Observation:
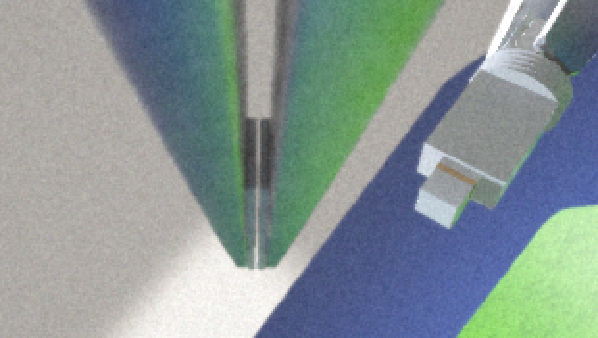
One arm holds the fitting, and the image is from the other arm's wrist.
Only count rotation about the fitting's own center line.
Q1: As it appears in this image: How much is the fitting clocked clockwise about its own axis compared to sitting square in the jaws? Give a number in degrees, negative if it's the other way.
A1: -30
